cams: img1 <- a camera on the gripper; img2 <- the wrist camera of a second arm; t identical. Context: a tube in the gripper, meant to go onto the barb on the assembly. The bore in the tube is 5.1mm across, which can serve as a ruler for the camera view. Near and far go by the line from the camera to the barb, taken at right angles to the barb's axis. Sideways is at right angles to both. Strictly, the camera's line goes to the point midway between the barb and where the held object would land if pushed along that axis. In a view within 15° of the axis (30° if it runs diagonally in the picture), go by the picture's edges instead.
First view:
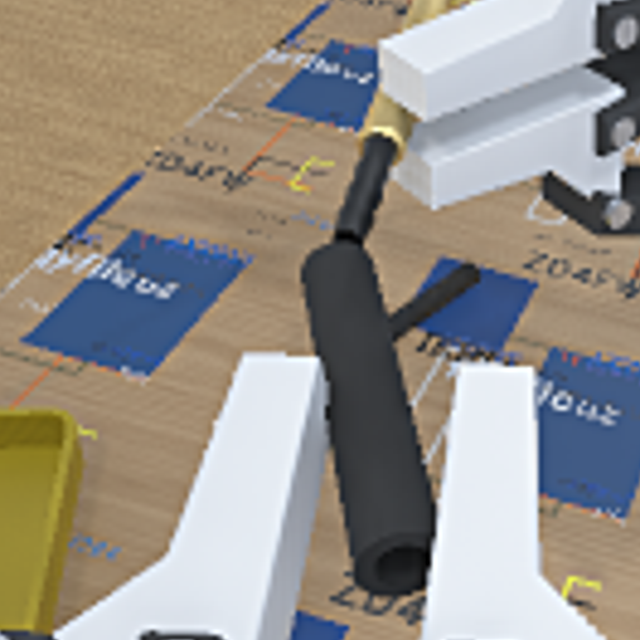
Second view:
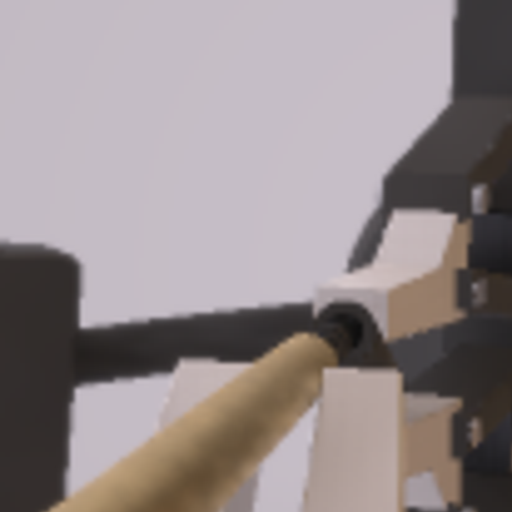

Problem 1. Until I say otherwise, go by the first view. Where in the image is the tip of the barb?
(347,241)
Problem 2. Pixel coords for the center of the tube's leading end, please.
(337,270)
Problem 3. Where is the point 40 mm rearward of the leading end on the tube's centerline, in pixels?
(391,520)
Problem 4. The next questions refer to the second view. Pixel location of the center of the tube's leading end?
(343,332)
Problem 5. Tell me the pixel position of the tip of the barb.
(336,338)
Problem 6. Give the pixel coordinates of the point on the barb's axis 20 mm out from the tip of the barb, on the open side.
(356,319)
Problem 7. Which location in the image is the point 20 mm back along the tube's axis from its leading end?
(361,361)
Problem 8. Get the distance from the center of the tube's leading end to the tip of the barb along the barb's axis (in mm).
5.6 mm
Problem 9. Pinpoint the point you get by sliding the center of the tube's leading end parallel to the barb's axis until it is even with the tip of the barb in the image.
(337,338)
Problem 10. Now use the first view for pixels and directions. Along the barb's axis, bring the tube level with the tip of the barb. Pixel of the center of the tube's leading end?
(347,242)
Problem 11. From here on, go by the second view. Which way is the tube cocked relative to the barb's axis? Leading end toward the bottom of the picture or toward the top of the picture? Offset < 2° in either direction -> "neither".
Up
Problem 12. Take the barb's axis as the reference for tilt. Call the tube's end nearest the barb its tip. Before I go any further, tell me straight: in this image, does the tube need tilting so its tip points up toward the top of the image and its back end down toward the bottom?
No
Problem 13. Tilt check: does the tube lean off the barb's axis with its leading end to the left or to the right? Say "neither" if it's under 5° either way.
neither
